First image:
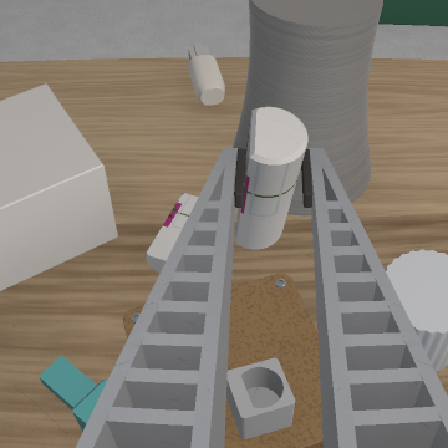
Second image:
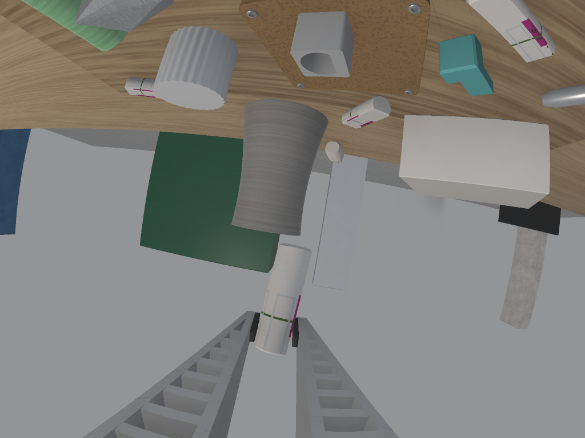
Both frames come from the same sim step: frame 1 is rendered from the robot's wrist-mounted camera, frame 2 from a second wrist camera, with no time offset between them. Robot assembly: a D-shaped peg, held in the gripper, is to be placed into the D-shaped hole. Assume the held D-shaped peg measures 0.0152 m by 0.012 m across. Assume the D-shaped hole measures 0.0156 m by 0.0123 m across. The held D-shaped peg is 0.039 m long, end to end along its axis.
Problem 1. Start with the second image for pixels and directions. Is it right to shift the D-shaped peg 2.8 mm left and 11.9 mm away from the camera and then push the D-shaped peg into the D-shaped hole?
No. That move goes the wrong way. Swing the D-shaped peg's rear end 4.5° right and 12.7° away from the camera, pivoting on its leading end. Turn it 19.5° counterclockwise, as seen from its rear end. Shift the D-shaped peg 2.8 mm left and 11.9 mm towards the camera. Then guide it straight in.
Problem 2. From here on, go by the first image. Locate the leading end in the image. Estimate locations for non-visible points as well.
(253, 224)
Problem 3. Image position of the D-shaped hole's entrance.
(259, 387)
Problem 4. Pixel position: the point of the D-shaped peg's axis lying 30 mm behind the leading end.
(267, 157)
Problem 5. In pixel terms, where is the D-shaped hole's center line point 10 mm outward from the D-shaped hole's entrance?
(260, 373)
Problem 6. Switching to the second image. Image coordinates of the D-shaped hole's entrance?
(321, 64)
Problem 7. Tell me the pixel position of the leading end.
(299, 248)
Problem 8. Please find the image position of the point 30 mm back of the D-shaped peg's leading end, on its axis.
(279, 326)
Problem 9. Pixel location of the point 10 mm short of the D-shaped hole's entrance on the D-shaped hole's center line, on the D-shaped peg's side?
(317, 87)
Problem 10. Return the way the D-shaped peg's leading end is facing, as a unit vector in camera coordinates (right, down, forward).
[0.24, -0.95, 0.22]
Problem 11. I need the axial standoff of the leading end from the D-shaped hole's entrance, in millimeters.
67.8 mm
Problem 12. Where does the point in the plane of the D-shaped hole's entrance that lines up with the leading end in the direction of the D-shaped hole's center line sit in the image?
(326, 80)
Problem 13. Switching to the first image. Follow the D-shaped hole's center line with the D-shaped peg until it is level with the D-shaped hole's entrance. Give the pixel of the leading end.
(250, 356)
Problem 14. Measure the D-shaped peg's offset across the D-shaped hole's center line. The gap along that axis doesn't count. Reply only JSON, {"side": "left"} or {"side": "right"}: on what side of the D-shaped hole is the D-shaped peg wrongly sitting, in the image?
{"side": "left"}
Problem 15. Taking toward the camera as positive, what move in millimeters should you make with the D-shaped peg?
11.8 mm
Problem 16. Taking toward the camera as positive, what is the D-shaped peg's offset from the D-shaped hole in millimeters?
-11.8 mm
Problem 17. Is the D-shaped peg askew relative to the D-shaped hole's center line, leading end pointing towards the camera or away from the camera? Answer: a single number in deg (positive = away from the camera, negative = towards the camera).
12.5
